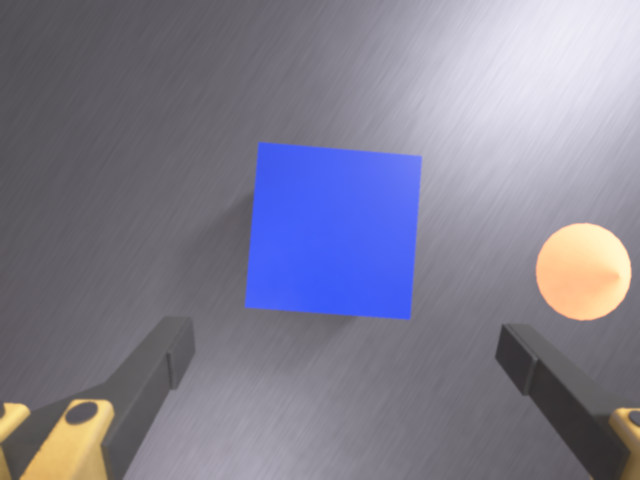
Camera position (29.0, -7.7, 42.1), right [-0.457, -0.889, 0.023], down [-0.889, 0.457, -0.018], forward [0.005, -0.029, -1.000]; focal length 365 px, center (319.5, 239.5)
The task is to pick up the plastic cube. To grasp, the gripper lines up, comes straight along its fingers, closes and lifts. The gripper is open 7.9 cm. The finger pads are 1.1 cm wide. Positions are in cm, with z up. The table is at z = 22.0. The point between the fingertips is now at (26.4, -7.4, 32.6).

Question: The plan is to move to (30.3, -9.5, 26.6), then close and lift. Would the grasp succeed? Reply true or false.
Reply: true

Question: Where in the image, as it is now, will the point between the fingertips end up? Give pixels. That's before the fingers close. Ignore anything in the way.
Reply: (335, 199)
